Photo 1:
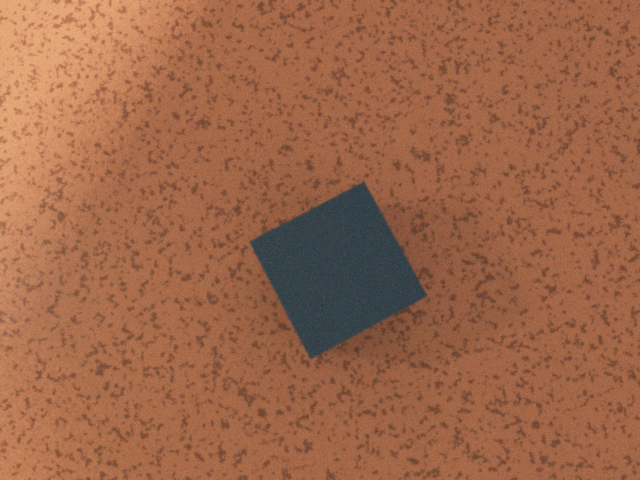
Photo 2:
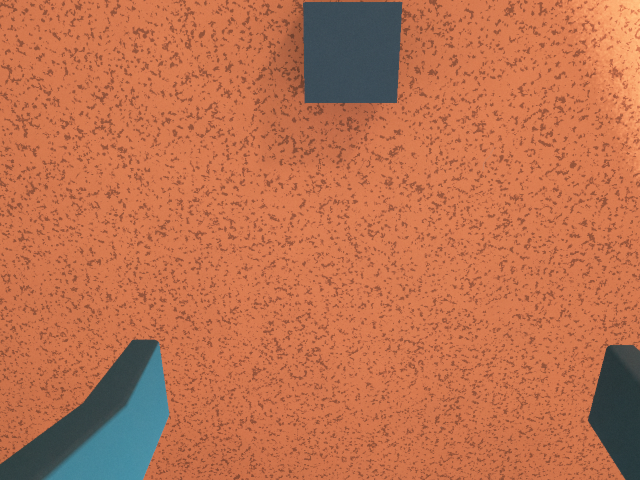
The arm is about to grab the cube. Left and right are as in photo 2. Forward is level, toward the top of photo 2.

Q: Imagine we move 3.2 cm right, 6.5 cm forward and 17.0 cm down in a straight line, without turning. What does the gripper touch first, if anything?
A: The cube
